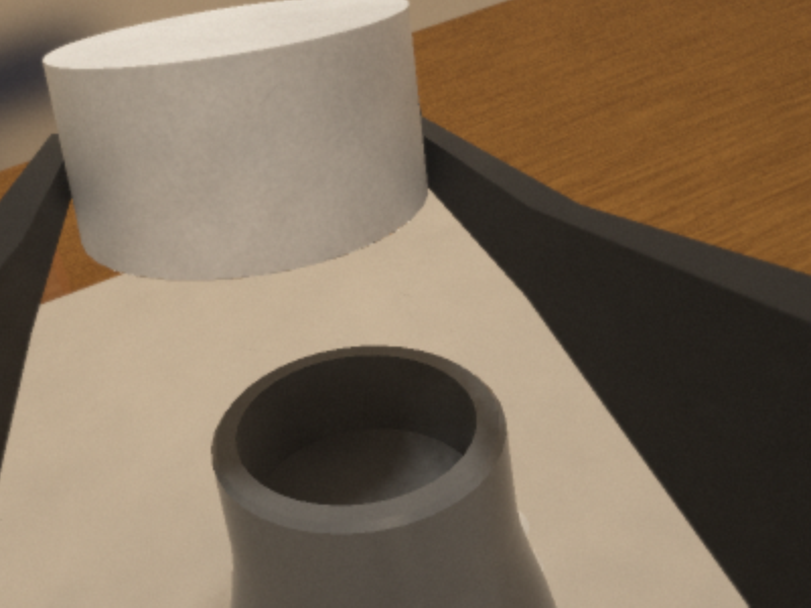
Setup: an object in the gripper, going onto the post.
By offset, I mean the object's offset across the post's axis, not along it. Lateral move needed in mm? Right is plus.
10.5 mm
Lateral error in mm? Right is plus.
-10.5 mm
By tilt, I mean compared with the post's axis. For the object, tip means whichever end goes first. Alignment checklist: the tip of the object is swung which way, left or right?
left
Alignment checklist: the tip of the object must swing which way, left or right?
right
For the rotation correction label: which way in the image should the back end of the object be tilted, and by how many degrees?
Left, 2°
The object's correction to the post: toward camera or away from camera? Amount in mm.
Away from camera, 1.6 mm.
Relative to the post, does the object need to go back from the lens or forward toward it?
Back from the lens, 1.6 mm.
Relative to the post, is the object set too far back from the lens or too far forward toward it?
Too far forward toward the lens, 1.6 mm.
